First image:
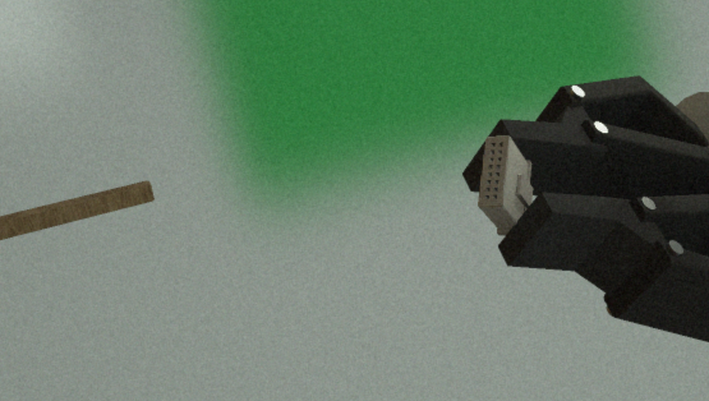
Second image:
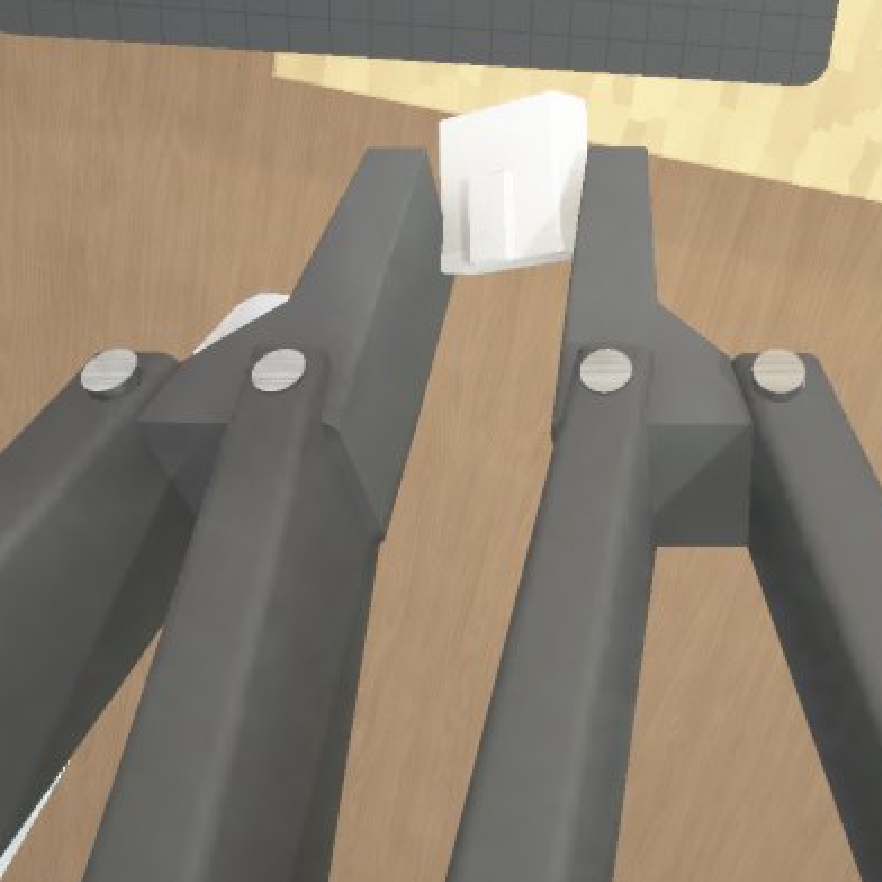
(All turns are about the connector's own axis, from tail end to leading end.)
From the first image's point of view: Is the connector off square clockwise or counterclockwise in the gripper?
Clockwise
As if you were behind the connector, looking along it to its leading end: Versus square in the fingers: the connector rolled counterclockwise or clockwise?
Counterclockwise
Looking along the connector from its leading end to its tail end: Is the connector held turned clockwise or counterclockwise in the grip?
Clockwise
